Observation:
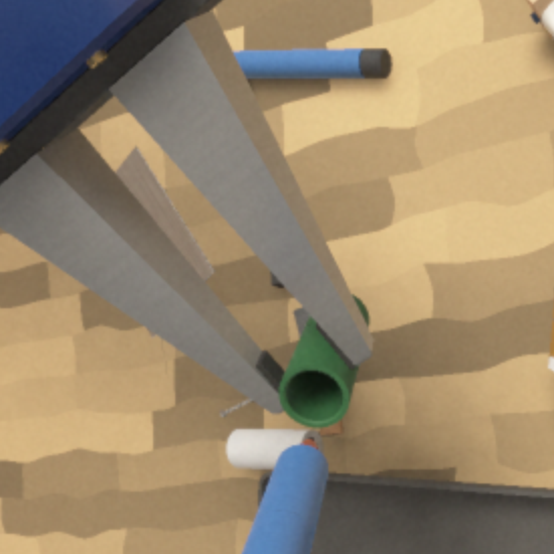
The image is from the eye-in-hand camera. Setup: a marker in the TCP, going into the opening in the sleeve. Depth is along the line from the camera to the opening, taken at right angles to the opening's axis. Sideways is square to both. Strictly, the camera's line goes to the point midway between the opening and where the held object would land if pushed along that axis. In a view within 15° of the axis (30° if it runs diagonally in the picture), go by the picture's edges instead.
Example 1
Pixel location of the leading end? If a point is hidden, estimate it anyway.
(311, 439)

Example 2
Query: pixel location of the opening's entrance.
(314, 397)

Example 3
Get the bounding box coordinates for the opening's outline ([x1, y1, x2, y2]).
[285, 371, 342, 422]

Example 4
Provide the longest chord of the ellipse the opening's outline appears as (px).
58 px

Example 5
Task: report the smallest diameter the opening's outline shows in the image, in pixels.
49 px

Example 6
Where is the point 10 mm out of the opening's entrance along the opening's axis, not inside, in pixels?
(308, 413)

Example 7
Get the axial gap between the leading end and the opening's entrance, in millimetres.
8 mm

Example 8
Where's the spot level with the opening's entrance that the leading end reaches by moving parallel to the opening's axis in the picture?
(315, 426)

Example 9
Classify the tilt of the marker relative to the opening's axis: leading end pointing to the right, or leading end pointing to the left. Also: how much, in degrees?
Left, 0.2 degrees

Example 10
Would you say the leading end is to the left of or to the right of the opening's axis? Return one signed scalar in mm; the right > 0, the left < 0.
3

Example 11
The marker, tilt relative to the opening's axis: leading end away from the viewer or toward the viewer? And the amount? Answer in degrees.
Away, 8.5 degrees

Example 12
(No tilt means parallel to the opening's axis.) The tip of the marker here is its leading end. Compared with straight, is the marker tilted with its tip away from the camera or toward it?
It's tilted with its tip away from the camera.

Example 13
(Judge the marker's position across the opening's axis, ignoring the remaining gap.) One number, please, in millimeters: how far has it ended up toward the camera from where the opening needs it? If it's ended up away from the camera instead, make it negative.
-10 mm

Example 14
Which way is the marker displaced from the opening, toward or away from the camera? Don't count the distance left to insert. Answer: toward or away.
away
